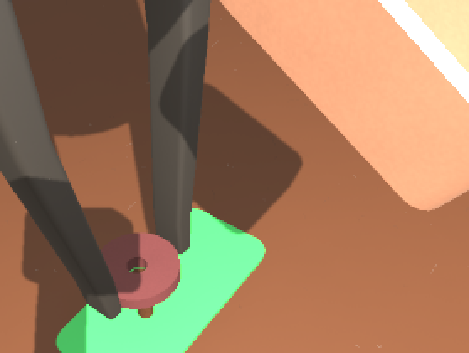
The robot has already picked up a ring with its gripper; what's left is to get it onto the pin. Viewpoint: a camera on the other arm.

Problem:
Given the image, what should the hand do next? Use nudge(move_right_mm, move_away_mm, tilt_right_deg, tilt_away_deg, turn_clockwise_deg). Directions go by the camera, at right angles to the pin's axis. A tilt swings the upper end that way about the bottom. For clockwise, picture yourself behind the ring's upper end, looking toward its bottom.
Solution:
nudge(0.0, 0.0, 0, 0, 0)
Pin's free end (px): x=138, y=275
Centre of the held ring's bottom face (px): x=138, y=274
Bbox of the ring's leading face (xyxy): [96, 243, 180, 309]
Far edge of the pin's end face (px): x=137, y=268
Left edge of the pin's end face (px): x=129, y=276
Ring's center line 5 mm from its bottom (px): x=137, y=267
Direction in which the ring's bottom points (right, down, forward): [-0.01, 0.55, 0.84]
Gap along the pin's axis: 0.2 mm
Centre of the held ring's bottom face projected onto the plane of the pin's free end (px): x=138, y=275
